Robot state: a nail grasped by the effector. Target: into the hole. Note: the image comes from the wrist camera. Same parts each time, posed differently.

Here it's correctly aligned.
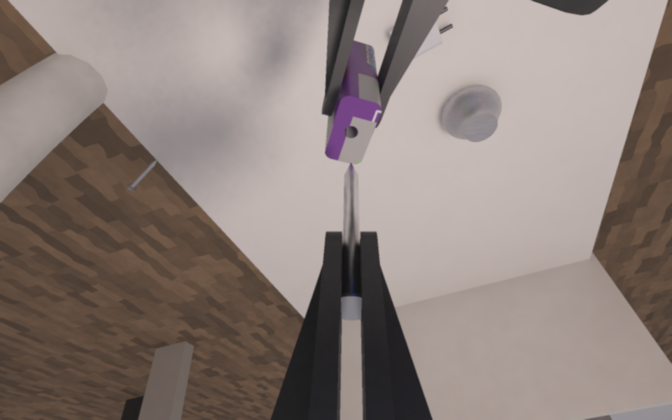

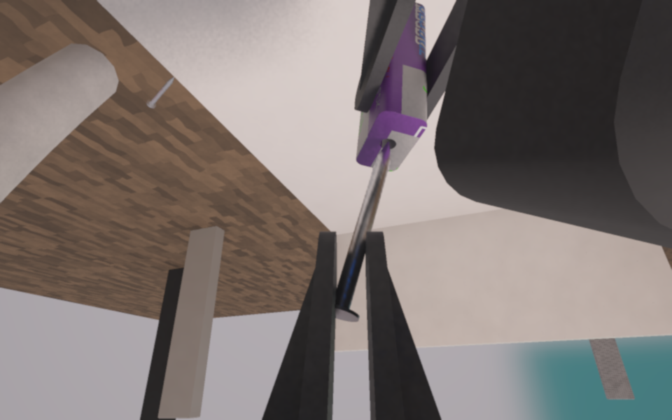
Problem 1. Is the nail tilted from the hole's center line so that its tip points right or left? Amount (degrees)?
right, 10°
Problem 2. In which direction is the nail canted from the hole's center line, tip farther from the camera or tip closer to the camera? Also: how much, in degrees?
farther, 1°
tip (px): x=388, y=142
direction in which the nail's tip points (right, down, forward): [0.28, -0.84, 0.47]
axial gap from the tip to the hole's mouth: 1.9 mm

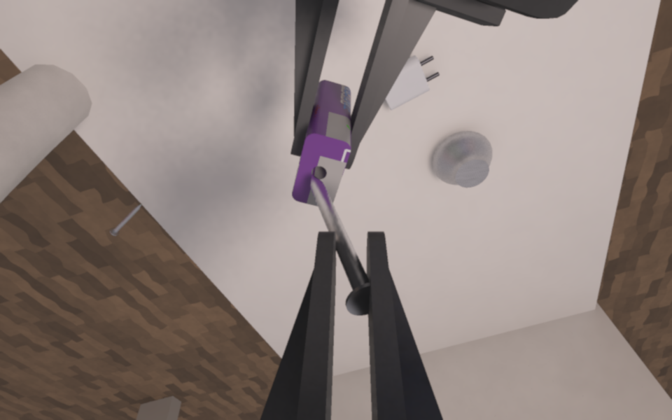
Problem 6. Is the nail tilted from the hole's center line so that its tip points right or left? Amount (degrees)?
left, 18°
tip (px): x=312, y=175
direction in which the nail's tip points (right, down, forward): [-0.27, -0.58, 0.77]
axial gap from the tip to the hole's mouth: 2.1 mm

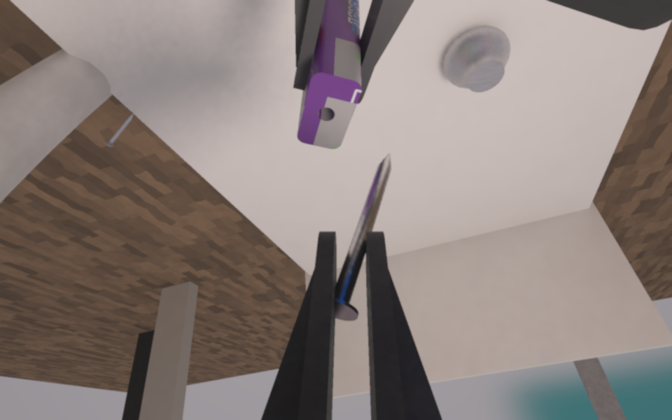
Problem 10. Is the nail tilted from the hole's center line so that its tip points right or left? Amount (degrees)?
right, 16°
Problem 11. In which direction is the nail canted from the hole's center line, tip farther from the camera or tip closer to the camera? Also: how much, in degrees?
farther, 1°
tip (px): x=389, y=153
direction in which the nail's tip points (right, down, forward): [0.31, -0.76, 0.58]
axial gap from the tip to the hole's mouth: 8.7 mm

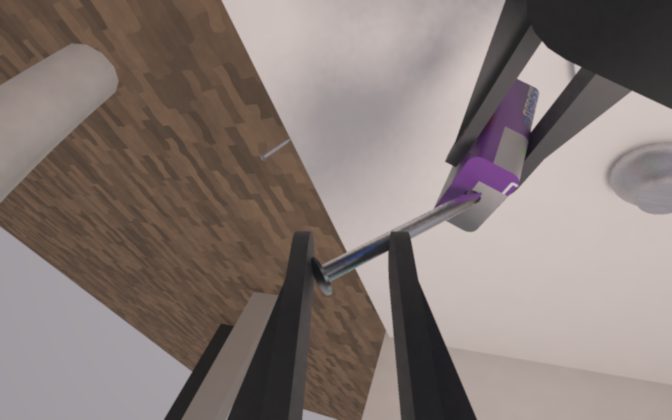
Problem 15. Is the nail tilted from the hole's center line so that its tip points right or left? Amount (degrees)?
right, 33°
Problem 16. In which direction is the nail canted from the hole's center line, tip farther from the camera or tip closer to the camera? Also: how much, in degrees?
closer, 2°
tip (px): x=481, y=193
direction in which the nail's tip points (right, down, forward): [0.86, -0.39, 0.34]
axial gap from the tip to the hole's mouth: 0.4 mm

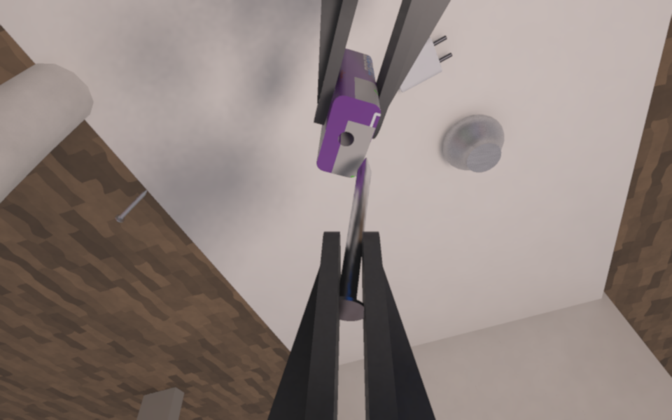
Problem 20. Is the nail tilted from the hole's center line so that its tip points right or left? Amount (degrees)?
right, 7°
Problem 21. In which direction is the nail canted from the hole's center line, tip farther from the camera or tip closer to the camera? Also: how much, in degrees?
closer, 10°
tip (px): x=366, y=158
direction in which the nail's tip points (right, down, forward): [0.14, -0.73, 0.67]
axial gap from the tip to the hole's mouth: 3.2 mm

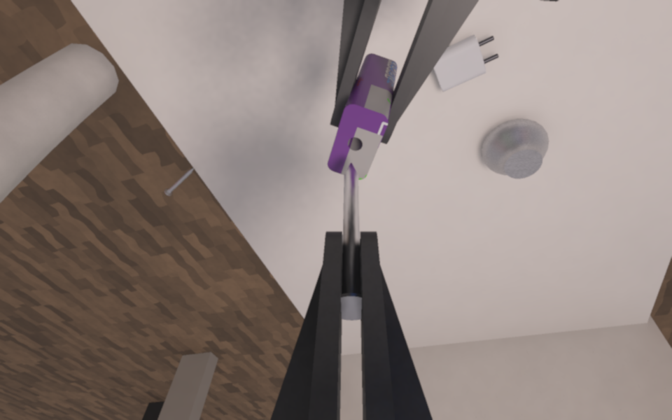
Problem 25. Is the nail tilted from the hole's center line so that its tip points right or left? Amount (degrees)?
left, 10°
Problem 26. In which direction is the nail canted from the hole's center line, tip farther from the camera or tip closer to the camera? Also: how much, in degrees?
closer, 2°
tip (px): x=351, y=163
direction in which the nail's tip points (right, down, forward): [0.03, -0.69, 0.73]
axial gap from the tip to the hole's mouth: 10.7 mm
